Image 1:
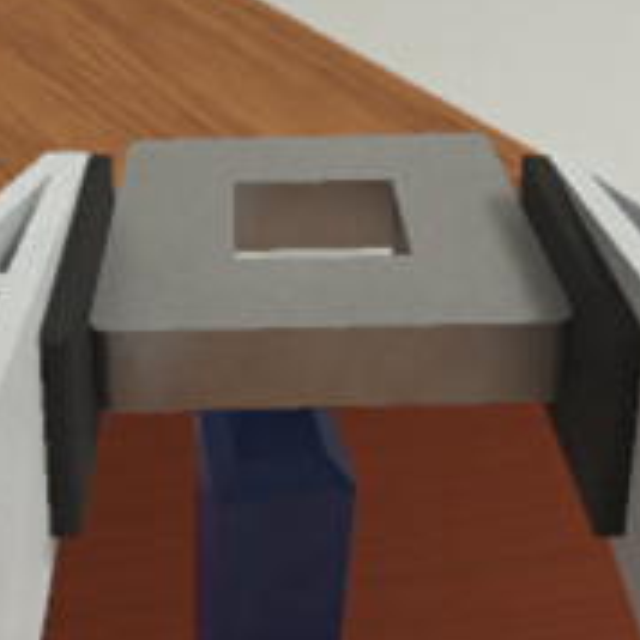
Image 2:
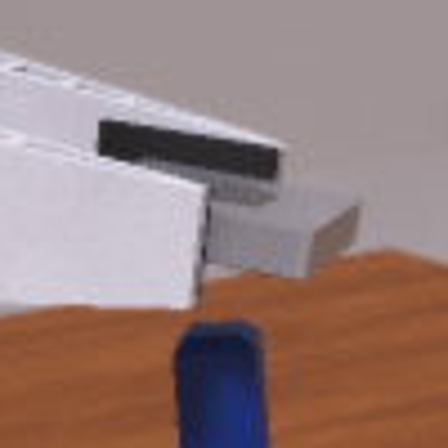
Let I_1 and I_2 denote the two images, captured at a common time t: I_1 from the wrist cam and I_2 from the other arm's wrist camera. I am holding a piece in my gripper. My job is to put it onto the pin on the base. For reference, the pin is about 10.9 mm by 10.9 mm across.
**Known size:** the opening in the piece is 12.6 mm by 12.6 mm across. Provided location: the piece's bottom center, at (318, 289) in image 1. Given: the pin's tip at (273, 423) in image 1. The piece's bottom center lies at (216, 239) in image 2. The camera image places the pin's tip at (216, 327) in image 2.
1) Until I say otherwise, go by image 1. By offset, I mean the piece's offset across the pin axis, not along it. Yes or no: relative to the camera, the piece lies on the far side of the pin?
Yes

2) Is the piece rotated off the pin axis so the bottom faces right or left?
Right

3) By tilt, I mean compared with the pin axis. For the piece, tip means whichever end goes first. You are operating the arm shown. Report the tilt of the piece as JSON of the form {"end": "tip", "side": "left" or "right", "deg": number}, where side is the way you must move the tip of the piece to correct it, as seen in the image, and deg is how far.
{"end": "tip", "side": "left", "deg": 4}

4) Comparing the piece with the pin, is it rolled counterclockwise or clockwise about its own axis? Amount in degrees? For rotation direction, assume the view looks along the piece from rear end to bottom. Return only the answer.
Clockwise, 10°

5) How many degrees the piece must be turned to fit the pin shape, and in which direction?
10° counterclockwise

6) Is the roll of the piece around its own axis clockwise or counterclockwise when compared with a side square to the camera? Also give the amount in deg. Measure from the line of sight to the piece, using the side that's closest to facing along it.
Counterclockwise, 3°

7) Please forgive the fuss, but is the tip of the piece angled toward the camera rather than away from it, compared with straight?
Yes
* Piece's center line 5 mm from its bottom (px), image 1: (317, 229)
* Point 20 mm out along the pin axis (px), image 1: (283, 223)
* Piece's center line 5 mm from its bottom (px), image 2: (221, 201)
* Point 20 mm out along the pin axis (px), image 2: (204, 176)
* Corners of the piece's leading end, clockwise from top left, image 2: (61, 236), (139, 201), (357, 243), (305, 283)
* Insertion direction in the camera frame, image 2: [0.07, 0.96, 0.27]
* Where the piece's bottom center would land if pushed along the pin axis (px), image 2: (224, 333)
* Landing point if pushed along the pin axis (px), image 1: (309, 406)

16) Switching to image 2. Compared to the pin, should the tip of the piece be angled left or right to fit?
Right.
